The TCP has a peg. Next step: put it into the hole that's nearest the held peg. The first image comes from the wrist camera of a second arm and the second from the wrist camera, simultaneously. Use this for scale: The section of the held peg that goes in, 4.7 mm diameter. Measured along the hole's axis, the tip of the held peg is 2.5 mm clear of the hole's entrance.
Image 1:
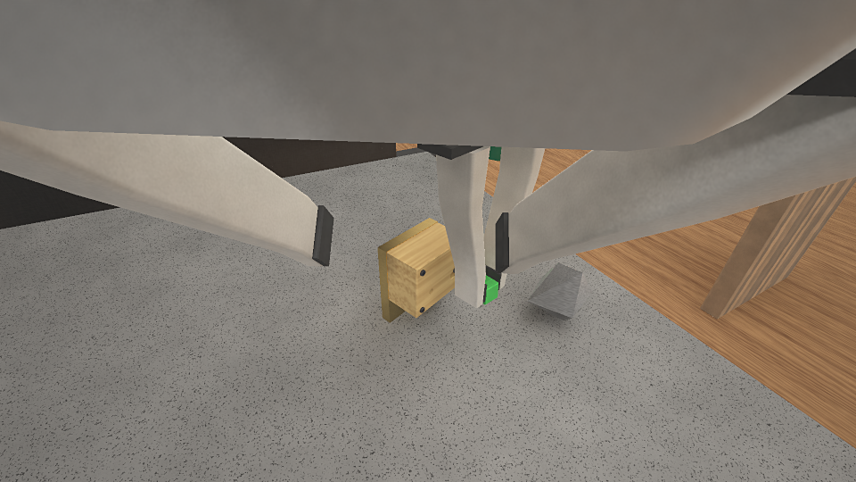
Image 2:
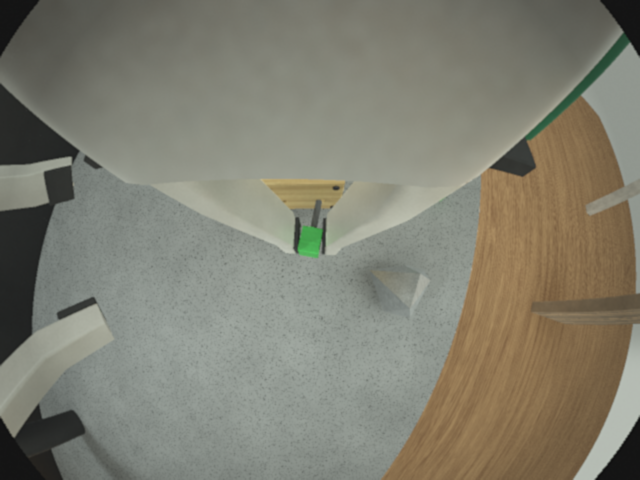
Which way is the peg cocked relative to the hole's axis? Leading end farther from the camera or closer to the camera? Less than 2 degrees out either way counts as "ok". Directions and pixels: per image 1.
Farther
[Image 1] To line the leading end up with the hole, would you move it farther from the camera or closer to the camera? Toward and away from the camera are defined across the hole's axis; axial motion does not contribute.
Farther
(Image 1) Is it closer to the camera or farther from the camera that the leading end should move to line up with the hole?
Farther
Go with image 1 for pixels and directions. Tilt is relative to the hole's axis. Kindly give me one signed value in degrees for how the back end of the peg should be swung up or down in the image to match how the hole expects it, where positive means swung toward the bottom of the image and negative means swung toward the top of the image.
-4°
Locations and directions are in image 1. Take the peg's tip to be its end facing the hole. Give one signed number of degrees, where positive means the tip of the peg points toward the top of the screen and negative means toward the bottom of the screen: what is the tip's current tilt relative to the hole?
4
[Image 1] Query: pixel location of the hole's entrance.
[452, 274]
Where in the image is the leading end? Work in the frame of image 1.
[454, 269]
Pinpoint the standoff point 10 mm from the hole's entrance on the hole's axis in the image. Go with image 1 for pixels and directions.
[462, 280]
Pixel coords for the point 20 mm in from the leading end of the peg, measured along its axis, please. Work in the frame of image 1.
[472, 281]
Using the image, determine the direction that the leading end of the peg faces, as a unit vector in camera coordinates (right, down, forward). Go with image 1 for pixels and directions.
[-0.62, -0.38, 0.69]
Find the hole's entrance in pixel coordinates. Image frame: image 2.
[320, 201]
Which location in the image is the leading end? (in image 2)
[319, 200]
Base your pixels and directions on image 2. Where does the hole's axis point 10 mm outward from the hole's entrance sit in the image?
[320, 213]
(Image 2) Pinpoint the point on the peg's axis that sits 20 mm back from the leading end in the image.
[313, 226]
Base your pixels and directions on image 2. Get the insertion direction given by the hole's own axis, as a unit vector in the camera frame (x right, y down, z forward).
[0.00, -0.97, 0.22]
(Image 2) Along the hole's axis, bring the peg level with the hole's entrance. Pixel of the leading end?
[319, 197]
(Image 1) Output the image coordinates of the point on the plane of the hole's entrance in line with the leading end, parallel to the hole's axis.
[452, 268]
